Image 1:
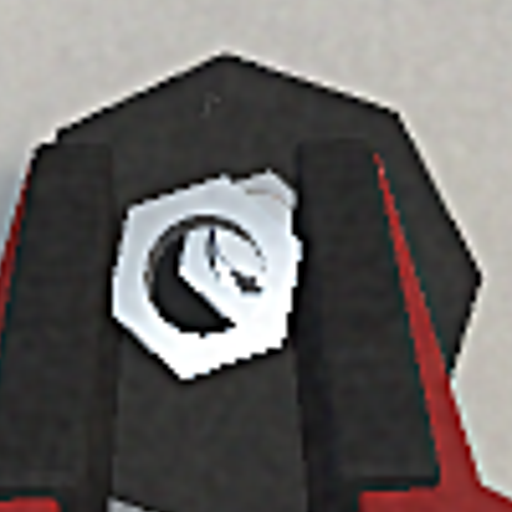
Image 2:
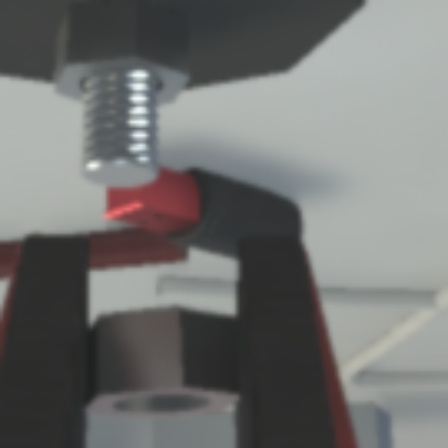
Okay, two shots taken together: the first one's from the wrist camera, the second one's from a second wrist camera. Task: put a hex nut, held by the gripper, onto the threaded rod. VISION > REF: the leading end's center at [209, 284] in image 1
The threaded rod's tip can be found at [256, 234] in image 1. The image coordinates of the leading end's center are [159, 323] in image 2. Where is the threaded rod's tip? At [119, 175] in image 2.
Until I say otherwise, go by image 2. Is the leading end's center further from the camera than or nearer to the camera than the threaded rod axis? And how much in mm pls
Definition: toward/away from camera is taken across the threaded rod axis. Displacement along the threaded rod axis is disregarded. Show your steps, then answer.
Leading end at [159, 323], threaded rod at [119, 175]
Gap along the axis ≈ 15.7 mm
Pushed straight on, it lands at [160, 155]
Its miss has a component of 20.4 px nearer to the camera
Scale that way ≈ 3.45 px/mm
Offset = 20.4 / 3.45 = 5.9 mm
Final answer: 5.9 mm nearer
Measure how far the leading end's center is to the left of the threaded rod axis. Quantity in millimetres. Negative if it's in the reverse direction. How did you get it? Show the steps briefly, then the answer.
Leading end at [159, 323], threaded rod at [119, 175]
Gap along the axis ≈ 15.7 mm
Pushed straight on, it lands at [160, 155]
Its miss has a component of 40.6 px to the right
Scale that way ≈ 10.19 px/mm
Offset = 40.6 / 10.19 = 4.0 mm
Final answer: -4.0
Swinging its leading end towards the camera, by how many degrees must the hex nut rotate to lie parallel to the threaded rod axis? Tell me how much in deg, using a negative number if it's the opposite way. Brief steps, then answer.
If it were straight, the hex nut would be seen about 77° from end-on
It's seen about 77° from end-on
Its rear end leans 77 - 77 = 0°
Final answer: 0
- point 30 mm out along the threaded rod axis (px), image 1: [265, 177]
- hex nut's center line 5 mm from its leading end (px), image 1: [206, 277]
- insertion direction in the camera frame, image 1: [-0.03, 0.24, 0.97]
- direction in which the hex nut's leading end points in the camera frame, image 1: [0.01, 0.25, 0.97]
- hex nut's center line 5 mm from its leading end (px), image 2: [161, 382]
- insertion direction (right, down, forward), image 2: [0.00, -0.85, 0.52]
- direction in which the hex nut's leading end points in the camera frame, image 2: [-0.04, -0.86, 0.52]
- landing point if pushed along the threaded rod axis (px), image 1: [210, 303]
